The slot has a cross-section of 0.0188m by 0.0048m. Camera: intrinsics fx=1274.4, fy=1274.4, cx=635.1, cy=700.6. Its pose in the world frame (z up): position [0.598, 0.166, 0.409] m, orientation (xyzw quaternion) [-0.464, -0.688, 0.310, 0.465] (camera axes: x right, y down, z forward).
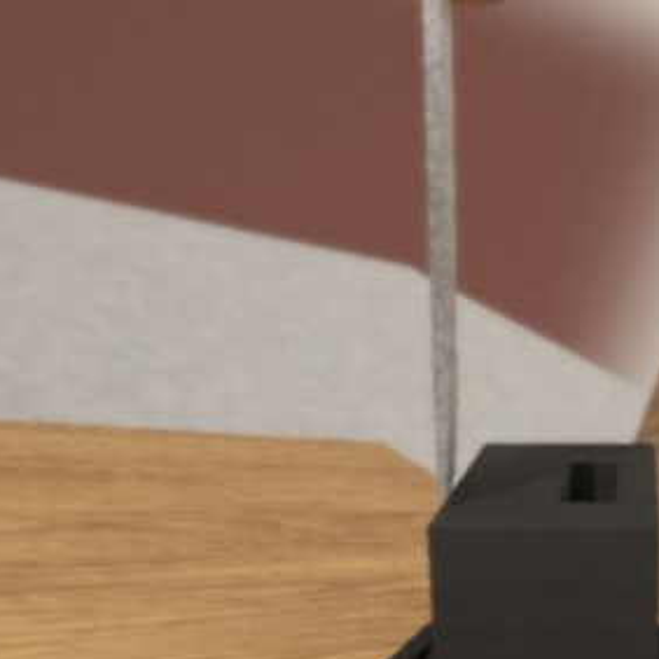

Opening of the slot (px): (590, 481)
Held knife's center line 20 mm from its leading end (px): (443, 243)
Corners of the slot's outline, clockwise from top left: (569, 462), (618, 462), (615, 502), (558, 502)
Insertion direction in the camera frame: [0.00, 0.94, 0.35]
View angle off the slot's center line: 79.0°
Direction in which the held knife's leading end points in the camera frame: [-0.02, 0.95, 0.31]

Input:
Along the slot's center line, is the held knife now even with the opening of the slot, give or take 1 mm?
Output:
Yes
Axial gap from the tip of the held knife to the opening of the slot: 0.5 mm
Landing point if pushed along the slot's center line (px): (448, 491)

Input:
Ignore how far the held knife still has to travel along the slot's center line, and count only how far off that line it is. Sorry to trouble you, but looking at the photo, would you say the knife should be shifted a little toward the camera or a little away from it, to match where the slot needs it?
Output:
away

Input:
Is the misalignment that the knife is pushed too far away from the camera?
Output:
No

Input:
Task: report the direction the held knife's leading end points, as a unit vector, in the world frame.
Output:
[0.05, 0.34, -0.94]

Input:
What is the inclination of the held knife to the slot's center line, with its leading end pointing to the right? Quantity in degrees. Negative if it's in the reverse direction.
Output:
-1.4

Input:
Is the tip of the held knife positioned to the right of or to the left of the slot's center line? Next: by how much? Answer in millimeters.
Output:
Left, 12.7 mm

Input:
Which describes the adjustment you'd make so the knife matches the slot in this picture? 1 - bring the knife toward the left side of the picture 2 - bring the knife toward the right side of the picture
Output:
2

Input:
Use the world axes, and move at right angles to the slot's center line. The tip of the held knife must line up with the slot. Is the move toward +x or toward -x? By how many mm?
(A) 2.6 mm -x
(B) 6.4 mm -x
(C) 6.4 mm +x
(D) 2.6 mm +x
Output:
B

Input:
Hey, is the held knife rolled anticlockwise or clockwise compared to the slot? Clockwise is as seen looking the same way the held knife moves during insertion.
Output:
Anticlockwise

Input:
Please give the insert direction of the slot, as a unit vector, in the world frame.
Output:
[0.00, 0.35, -0.94]

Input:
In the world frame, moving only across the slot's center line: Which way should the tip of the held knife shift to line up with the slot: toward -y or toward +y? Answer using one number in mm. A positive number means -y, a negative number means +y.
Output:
-10.8

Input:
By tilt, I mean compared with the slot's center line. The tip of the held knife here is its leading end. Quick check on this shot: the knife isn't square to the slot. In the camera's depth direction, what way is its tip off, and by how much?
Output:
Toward the camera, 2.6°

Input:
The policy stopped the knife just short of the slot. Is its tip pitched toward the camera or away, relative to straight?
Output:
Its tip is pitched toward the camera.
